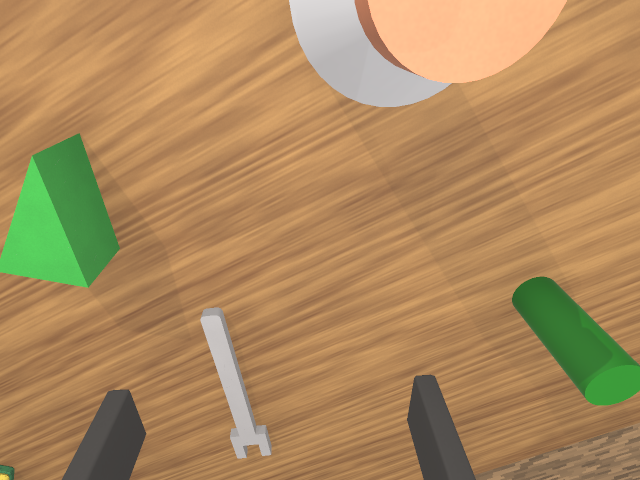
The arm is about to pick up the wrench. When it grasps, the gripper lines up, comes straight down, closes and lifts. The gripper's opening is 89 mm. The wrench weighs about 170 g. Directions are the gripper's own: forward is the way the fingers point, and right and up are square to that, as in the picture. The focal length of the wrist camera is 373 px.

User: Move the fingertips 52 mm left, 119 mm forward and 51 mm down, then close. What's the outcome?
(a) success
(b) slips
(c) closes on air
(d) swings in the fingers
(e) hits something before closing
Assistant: b

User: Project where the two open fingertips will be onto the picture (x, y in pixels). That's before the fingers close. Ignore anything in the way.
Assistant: (145, 305) and (279, 299)

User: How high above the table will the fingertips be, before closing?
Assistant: 5 mm

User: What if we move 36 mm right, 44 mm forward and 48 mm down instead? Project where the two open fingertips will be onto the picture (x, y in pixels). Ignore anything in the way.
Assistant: (269, 389) and (446, 381)

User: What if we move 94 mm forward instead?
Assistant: (203, 257) and (365, 251)

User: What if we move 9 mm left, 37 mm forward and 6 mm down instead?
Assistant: (155, 342) and (365, 333)

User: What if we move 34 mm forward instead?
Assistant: (170, 336) and (388, 326)

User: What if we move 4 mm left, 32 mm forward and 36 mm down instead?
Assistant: (177, 397) and (374, 388)

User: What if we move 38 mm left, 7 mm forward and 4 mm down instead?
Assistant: (39, 404) and (297, 391)

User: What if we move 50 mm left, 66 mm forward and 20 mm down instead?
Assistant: (96, 324) and (274, 316)
